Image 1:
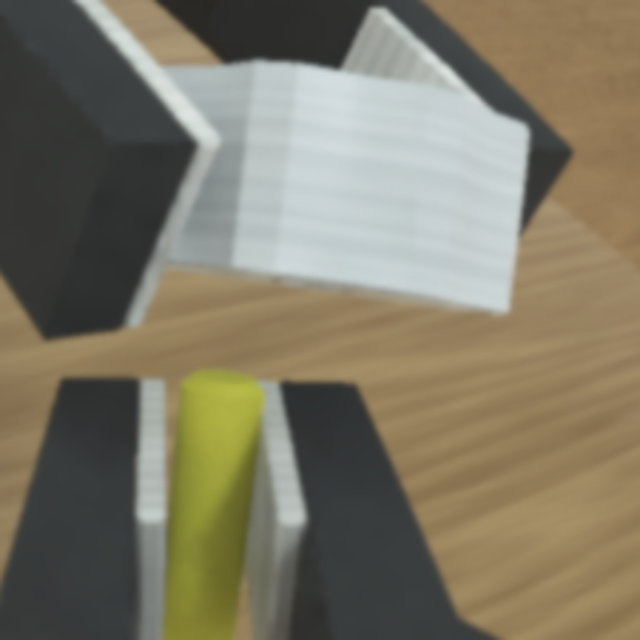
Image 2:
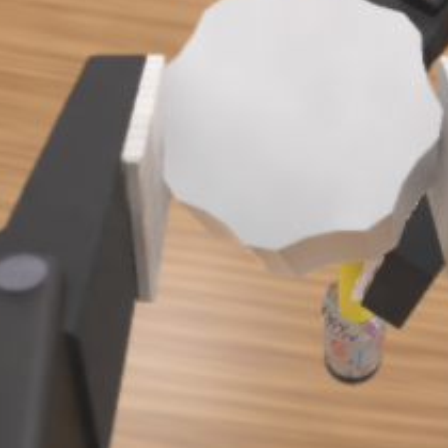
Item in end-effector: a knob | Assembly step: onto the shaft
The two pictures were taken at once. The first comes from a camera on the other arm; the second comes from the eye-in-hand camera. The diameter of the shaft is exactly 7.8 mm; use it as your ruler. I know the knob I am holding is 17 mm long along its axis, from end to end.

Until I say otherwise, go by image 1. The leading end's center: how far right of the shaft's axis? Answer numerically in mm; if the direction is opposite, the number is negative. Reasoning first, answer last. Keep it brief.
Leading end at [312, 286], shaft at [224, 376]
Gap along the axis ≈ 8.9 mm
Pushed straight on, it lands at [301, 379]
Its miss has a component of 77.4 px right
Scale that way ≈ 10.84 px/mm
Offset = 77.4 / 10.84 = 7.1 mm
Final answer: 7.1

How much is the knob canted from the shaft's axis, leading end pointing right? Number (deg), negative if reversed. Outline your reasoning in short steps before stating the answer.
Leading end at [312, 286]
10 mm back along its center line: [325, 179]
If it were straight, that would be at [324, 178]
The difference has a component of 1.9 px right
At about 10.96 px/mm, that's 1.9 / 10.96 = 0.2 mm
Its rear end leans asin(0.2 / 10) = 1° that way, so its leading end points left
Final answer: -1

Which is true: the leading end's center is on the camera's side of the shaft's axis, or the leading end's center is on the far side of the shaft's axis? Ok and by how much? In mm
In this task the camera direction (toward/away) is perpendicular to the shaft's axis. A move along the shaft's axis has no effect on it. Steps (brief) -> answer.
Image 1: leading end at [312, 286], shaft at [224, 376]
Image 2: leading end at [311, 150], shaft at [364, 189]
Let g be the gap along the axis, d the offset away from image 1's camera, and s the offset to the right in image 1
s ≈ 7.1 mm
In image 1 it looks 9.2 mm out along the axis: 0.98 g + 0.2 d - 0.01 s = 9.2
In image 2 it looks 4.9 mm out along the axis: 0.38 g - 0.76 d + 0.53 s = 4.9
Solving: g = 8.9 mm, d = 2.9 mm
Final answer: 2.9 mm to the far side

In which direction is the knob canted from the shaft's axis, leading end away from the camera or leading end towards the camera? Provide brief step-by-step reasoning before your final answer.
If it were straight, the knob would be seen about 84° from end-on
It's seen about 91° from end-on
Its rear end leans 91 - 84 = 7° away from the camera, so its leading end points towards the camera
Final answer: towards

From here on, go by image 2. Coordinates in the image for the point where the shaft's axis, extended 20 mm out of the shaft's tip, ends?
[367, 127]

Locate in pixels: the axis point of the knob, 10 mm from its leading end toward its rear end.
[300, 124]

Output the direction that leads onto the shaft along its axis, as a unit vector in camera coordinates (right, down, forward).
[0.13, 0.40, 0.91]

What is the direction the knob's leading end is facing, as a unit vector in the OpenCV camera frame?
[0.23, 0.31, 0.92]

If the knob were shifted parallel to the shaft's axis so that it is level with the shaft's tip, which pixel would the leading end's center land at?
[313, 176]

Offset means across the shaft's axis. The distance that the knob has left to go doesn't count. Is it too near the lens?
No

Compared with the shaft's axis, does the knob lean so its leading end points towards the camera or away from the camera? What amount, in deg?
5° away

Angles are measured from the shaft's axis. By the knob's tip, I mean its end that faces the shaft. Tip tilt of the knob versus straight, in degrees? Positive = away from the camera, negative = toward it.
+5°

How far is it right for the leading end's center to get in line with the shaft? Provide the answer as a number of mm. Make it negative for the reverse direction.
7.5

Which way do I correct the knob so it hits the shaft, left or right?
right
